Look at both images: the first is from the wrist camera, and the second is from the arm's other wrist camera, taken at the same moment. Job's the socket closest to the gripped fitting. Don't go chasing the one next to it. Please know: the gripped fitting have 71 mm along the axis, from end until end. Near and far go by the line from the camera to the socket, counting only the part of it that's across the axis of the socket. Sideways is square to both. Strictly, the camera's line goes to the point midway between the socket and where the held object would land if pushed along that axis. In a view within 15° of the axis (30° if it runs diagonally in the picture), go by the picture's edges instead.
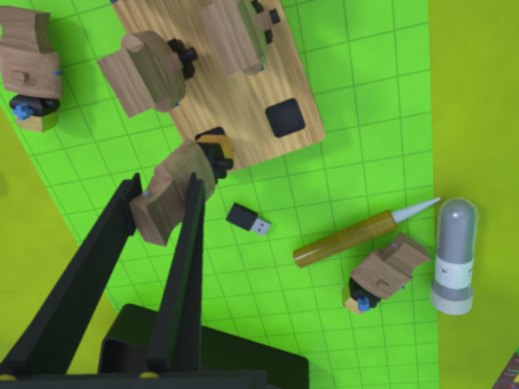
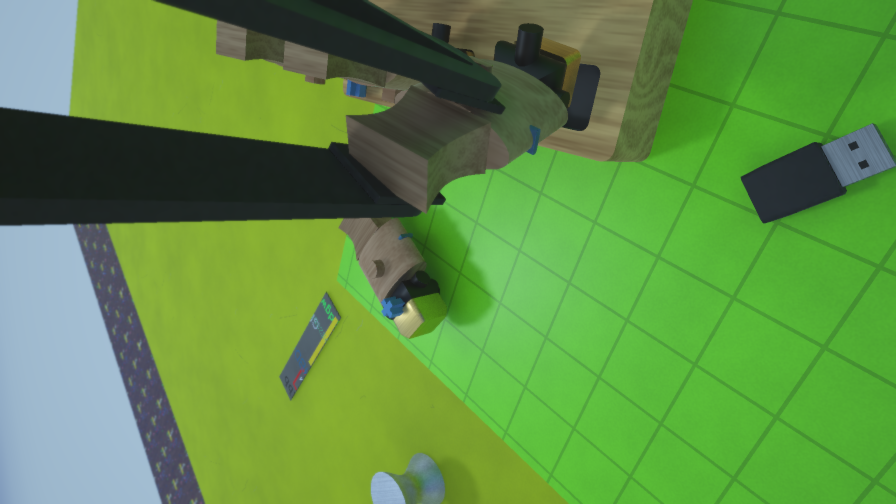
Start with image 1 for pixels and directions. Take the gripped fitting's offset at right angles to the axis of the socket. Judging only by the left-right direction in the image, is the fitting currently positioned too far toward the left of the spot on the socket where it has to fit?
No
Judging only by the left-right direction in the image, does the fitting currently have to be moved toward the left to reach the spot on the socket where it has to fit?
Yes
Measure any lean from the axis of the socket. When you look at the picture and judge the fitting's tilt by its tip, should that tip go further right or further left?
The tip should go further left.
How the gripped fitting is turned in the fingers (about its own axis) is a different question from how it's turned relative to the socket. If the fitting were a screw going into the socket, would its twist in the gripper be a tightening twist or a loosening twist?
It would be a loosening twist of 15 degrees.
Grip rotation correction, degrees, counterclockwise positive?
-15°
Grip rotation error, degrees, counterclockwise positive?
+15°
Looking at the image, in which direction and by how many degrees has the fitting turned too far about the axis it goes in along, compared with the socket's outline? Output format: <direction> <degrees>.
clockwise 13
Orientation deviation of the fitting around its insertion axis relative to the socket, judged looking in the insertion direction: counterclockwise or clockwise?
clockwise
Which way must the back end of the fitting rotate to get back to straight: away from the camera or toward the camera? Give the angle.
Toward the camera, 22°
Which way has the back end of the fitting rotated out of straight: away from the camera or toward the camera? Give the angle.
Away from the camera, 22°
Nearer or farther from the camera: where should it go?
farther
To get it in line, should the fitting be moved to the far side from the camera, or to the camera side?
To the far side from the camera, 5.9 mm.
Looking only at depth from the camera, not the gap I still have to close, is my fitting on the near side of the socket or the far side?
It's on the near side.
